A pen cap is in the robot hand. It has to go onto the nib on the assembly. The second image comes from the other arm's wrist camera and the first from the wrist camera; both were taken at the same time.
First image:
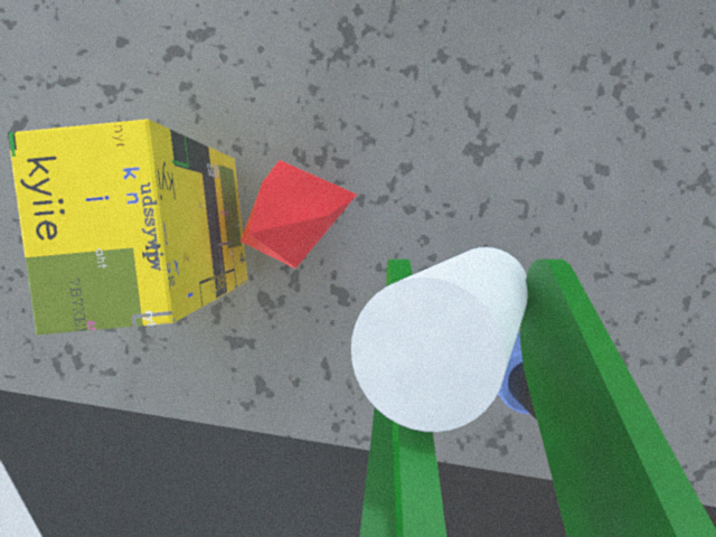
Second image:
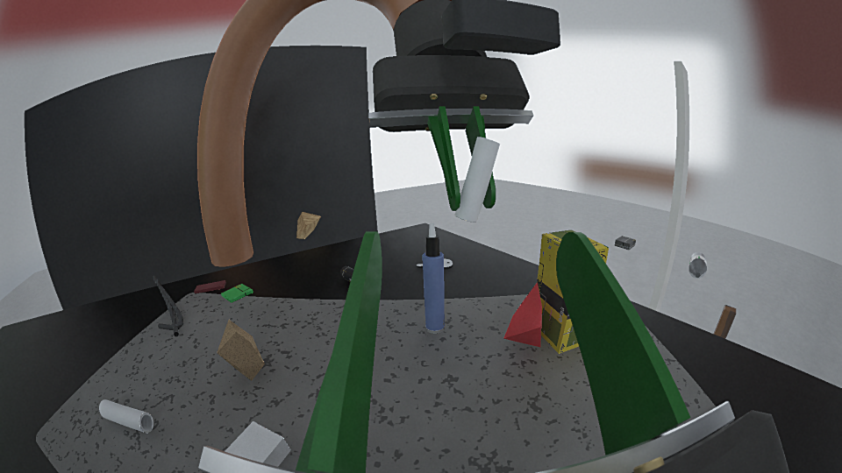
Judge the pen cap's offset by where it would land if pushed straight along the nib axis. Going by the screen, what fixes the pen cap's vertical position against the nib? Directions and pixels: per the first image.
Bring it lower
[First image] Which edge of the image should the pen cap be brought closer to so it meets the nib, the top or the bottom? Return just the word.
bottom
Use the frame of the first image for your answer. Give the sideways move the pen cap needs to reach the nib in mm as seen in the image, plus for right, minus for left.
+17.4 mm
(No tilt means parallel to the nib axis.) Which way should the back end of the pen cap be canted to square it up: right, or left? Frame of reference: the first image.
It should be canted right.
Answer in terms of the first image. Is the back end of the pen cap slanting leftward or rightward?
It slants leftward.
